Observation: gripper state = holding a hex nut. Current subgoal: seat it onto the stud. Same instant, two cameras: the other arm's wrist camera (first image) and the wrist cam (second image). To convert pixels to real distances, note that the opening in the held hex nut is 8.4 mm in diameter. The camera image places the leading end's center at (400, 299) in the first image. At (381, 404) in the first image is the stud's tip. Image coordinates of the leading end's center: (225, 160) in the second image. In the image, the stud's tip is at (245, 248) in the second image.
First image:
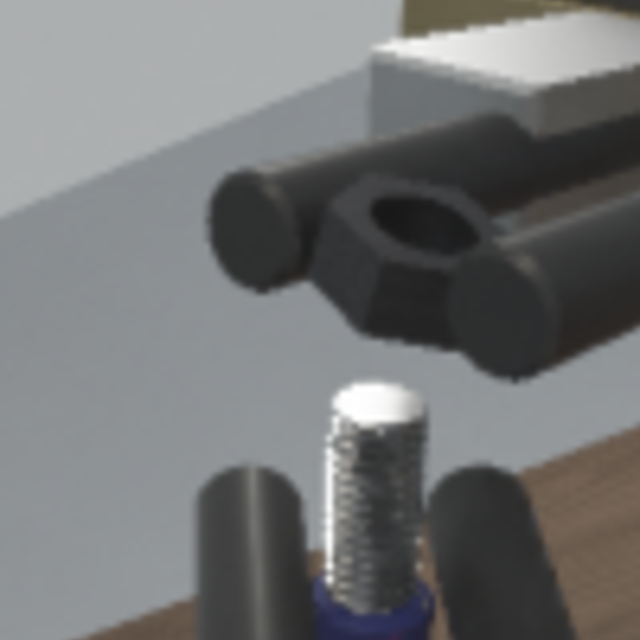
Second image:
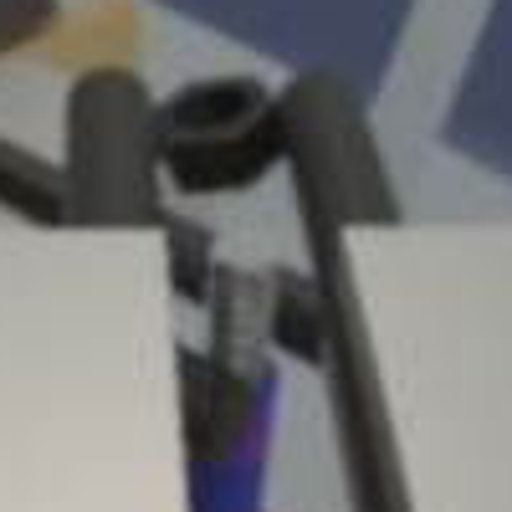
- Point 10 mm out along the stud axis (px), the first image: (387, 287)
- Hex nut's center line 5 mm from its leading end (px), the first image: (417, 243)
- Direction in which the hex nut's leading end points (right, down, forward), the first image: [-0.19, 0.77, 0.61]
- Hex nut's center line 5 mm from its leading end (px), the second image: (215, 122)
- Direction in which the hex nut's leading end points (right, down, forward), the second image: [0.28, 0.86, 0.43]
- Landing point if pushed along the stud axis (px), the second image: (219, 238)
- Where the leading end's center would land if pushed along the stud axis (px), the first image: (393, 422)
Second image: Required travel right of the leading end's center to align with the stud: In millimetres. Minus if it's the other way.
3.0
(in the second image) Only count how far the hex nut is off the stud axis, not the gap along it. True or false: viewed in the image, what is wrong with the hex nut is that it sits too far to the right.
False
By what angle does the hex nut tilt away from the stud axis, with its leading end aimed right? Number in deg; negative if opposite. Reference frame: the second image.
16
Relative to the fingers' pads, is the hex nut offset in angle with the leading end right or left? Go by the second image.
Right
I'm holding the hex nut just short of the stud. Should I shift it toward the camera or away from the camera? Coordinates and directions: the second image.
I should shift it toward the camera.
